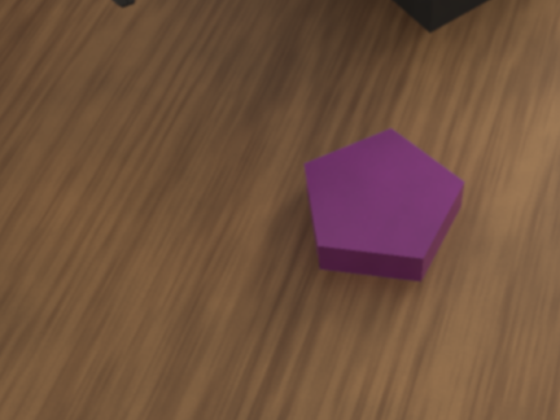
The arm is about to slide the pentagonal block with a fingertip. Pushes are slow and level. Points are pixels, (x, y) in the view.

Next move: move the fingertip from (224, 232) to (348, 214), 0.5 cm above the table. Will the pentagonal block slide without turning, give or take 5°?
Yes.
